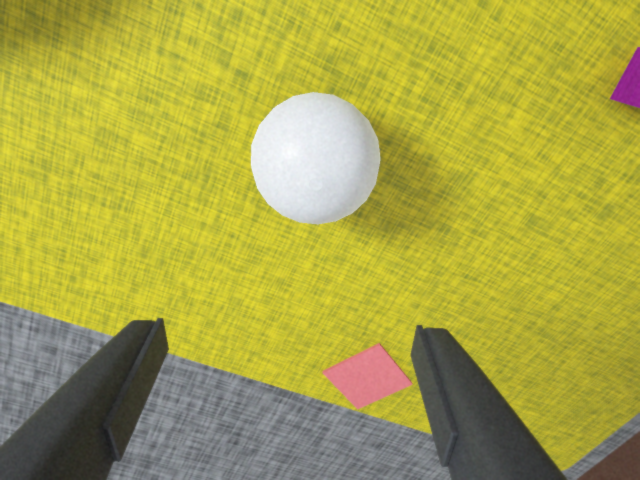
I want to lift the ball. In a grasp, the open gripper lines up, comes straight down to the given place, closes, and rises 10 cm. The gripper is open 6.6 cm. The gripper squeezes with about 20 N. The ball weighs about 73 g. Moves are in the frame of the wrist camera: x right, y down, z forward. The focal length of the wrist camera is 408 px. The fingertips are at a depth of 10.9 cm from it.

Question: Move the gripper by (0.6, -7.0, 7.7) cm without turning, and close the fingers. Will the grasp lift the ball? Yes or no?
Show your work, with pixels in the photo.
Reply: Open fingertips: (244, 141) and (388, 147)
Their height above the table: 3.7 cm
Way in: clear.
The fingers overlap it by 2.4 cm from their tips.
Width at the pads: 5.8 cm
Once gripped, the pads press on it about 15° from head-on.
Weight: about 73 g
Center of mass: (315, 160), 1.0 cm horizontally from the middle of where it's gripped
The pads can hold that.
Answer: Yes
